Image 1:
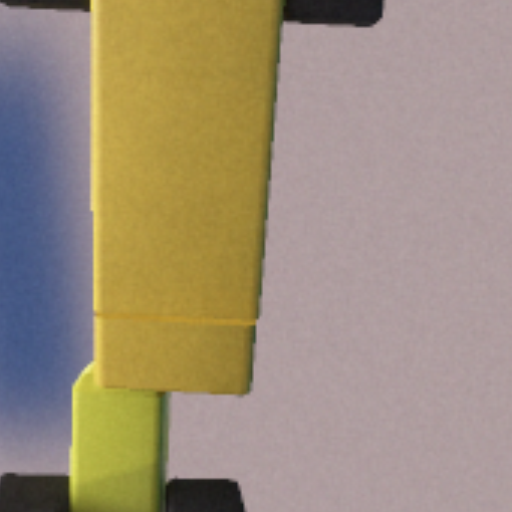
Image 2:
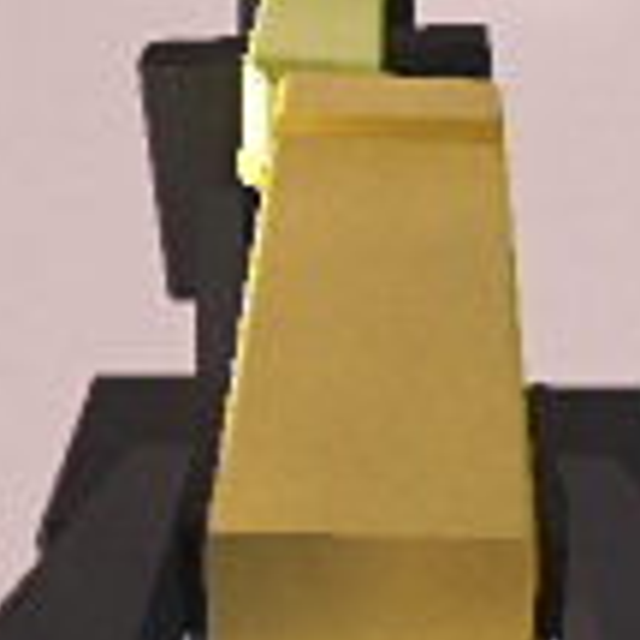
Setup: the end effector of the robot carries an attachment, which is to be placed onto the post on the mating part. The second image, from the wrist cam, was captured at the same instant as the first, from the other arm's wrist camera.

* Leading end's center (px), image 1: (176, 364)
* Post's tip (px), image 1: (123, 367)
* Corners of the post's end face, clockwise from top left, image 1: (94, 355), (162, 360), (154, 379), (82, 373)
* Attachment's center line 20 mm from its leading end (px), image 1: (182, 204)
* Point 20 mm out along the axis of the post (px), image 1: (127, 209)
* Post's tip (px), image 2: (309, 132)
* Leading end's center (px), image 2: (388, 177)
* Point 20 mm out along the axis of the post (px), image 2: (298, 208)
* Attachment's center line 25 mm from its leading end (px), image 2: (383, 311)
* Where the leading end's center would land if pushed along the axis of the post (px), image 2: (389, 171)
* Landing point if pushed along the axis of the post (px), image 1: (176, 377)
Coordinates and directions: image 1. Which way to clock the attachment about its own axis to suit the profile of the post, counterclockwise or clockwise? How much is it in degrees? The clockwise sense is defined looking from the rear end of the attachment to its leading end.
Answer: 2° clockwise
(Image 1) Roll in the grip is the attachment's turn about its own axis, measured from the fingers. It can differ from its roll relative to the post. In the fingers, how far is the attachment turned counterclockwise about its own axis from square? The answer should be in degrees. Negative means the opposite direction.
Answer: 0
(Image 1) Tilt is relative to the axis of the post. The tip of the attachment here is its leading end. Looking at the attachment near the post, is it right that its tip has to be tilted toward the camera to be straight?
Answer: Yes
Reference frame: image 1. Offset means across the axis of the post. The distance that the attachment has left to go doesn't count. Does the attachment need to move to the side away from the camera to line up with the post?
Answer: Yes
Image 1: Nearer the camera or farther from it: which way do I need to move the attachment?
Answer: Farther from it.
